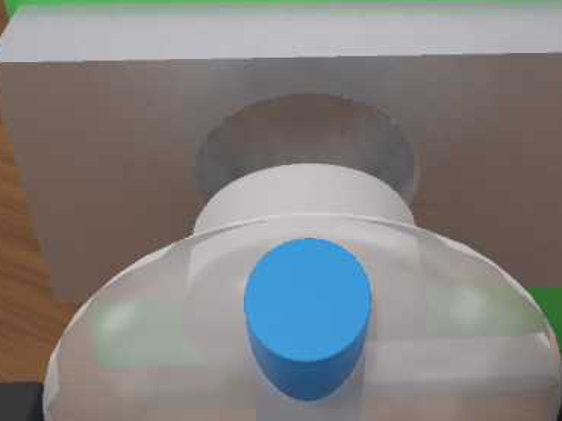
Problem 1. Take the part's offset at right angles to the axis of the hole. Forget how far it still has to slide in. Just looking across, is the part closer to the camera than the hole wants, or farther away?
closer
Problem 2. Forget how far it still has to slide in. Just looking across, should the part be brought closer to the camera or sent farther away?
farther away
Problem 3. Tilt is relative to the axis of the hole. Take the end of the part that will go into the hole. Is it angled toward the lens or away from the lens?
Toward the lens
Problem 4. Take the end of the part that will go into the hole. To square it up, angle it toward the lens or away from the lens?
Away from the lens
